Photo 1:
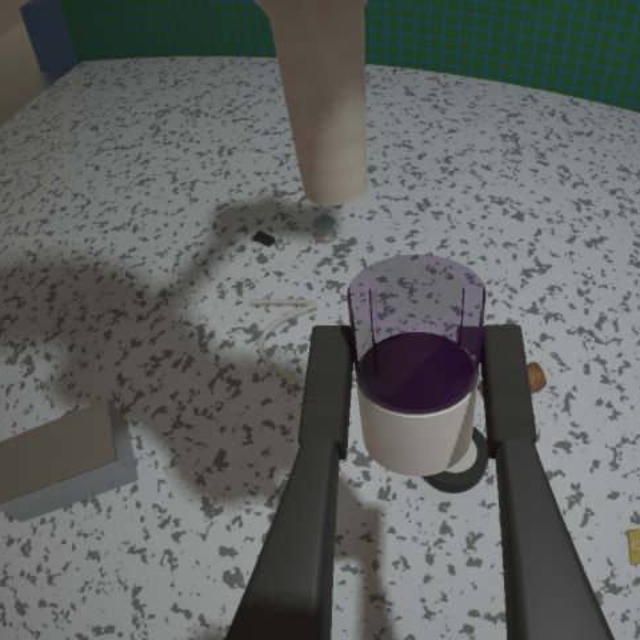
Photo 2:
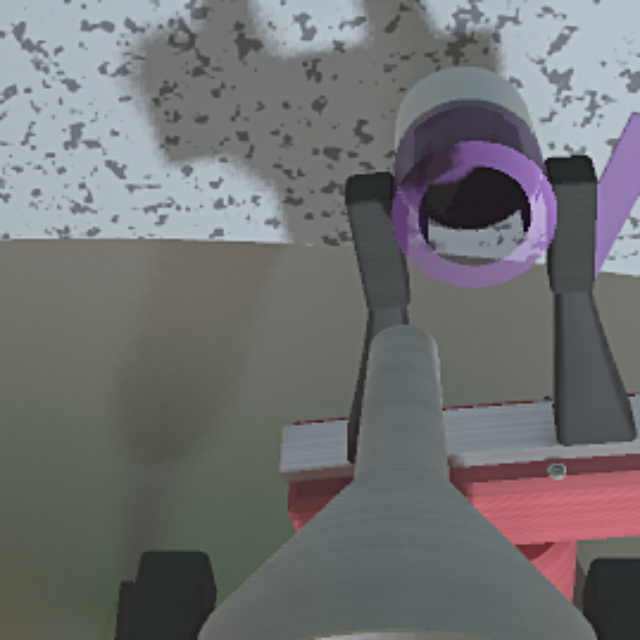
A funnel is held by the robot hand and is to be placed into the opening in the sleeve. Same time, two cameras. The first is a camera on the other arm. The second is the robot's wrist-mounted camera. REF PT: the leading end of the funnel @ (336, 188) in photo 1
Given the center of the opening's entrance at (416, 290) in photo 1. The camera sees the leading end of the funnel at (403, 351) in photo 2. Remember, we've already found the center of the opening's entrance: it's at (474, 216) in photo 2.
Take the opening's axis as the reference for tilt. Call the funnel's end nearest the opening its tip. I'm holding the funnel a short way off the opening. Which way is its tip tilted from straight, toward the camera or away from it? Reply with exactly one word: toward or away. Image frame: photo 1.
away

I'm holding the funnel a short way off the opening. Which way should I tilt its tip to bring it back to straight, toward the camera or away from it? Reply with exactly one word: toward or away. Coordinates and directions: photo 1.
toward

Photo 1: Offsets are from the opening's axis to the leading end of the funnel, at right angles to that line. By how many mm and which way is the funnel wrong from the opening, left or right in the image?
15 mm left

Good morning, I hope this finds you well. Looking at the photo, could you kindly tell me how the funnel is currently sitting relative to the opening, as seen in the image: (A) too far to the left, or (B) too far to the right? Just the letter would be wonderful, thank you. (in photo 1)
A

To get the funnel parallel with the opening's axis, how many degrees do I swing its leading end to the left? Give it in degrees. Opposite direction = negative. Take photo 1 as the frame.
1.5

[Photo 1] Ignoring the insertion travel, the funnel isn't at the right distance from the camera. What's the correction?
Move it farther from the camera.

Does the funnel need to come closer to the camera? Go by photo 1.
No.

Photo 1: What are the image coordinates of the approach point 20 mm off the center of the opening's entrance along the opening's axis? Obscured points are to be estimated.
(416, 212)

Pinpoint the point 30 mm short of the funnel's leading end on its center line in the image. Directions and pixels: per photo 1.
(318, 30)

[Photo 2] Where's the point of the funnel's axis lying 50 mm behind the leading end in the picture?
(399, 583)

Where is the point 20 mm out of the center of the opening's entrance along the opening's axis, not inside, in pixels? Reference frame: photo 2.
(480, 265)

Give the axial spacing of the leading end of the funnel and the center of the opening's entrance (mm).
30 mm

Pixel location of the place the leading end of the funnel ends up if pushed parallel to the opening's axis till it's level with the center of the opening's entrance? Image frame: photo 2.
(404, 268)

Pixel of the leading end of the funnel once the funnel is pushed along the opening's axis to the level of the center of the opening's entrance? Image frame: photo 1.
(348, 317)

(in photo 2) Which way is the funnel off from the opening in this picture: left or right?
left

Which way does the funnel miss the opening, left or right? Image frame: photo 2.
left
